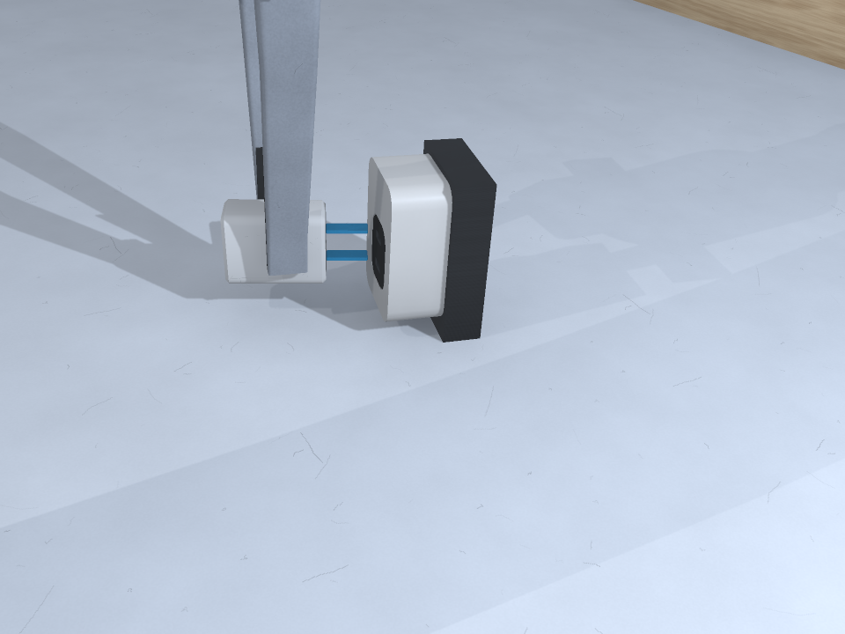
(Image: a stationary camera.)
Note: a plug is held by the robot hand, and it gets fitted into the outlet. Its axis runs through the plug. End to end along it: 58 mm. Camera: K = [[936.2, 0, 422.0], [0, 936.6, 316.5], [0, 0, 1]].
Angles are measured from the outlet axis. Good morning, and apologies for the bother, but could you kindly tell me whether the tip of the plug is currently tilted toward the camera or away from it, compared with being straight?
Toward
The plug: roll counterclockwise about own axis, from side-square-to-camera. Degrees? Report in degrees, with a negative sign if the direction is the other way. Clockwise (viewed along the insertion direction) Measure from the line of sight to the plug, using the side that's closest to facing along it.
-29
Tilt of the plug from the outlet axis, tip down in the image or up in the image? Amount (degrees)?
down, 5°
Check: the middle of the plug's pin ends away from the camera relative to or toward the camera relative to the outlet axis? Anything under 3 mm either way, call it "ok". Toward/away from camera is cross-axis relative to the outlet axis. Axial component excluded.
away
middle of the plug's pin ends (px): (367, 242)
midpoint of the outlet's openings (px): (378, 251)
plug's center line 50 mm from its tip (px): (245, 241)
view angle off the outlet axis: 78°
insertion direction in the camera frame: [0.96, -0.10, 0.25]
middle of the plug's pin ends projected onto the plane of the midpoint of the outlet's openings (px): (372, 241)
